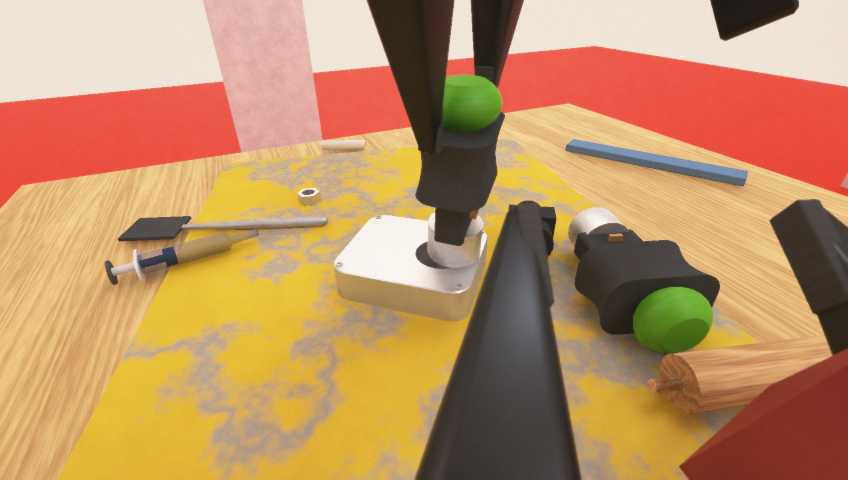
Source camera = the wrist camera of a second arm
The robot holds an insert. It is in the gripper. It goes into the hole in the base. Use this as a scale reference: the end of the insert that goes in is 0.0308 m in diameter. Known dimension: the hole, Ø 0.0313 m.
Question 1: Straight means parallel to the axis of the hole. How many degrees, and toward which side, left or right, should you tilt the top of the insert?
2 degrees, left

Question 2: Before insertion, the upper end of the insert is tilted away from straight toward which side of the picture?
Right

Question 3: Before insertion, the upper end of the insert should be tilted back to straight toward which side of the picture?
Left

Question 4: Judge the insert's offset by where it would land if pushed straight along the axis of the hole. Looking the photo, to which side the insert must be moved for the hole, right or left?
Left

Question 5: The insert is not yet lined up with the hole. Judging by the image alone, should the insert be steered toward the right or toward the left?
Toward the left

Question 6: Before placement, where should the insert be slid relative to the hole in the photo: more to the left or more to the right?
It should be slid more to the left.

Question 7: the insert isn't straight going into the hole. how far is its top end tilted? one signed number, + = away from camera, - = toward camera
-3°
